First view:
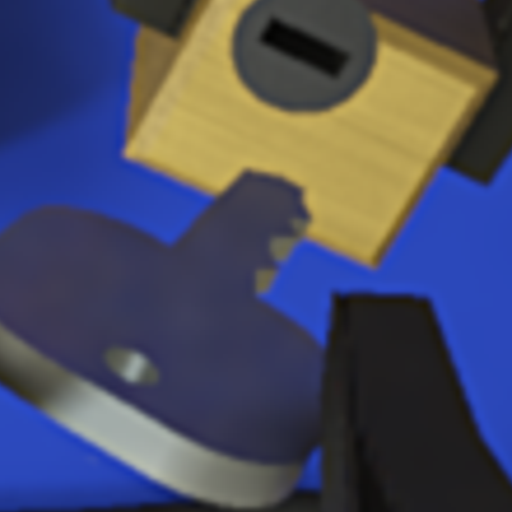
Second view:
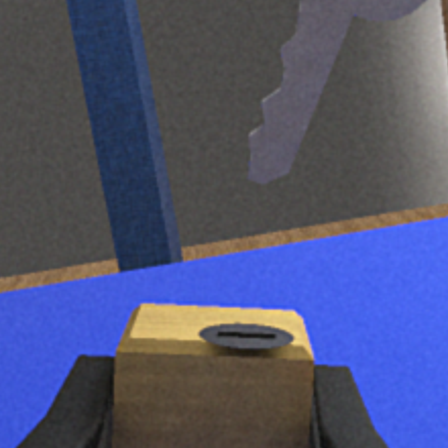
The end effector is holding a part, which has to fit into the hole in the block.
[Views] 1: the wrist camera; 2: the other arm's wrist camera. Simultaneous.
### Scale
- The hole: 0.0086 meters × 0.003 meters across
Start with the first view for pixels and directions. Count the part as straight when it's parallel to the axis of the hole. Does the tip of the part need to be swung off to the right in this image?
No.

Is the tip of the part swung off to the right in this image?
Yes.

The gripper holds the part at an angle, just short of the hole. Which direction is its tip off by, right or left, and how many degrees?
Right, 14 degrees

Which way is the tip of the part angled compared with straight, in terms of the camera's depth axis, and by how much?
Away from the camera, 13°

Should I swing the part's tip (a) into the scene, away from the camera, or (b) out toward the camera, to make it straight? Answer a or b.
b

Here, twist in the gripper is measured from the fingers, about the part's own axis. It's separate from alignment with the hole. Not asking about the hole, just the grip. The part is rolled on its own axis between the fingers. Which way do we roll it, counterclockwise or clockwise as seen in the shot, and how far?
Counterclockwise, 23°

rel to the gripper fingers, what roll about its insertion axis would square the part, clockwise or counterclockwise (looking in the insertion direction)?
counterclockwise

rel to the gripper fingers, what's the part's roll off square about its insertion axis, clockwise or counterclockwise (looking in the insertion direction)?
clockwise

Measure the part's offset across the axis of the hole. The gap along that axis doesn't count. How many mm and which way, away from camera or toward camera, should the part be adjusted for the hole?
3.6 mm toward the camera.

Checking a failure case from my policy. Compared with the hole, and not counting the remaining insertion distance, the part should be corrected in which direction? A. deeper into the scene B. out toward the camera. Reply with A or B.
B

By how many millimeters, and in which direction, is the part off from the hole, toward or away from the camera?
3.6 mm away from the camera

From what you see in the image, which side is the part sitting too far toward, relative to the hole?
The left

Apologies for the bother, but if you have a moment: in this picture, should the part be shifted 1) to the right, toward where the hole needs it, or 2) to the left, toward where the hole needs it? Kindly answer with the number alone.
1
